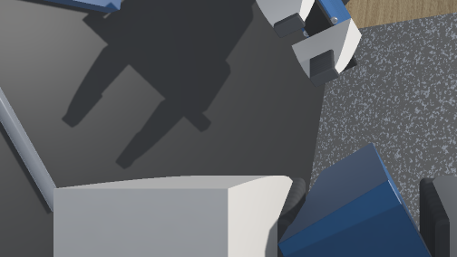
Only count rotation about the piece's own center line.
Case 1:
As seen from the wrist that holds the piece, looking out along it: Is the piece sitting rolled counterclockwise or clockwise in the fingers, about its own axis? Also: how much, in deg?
29° counterclockwise
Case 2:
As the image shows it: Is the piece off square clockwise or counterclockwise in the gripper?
counterclockwise
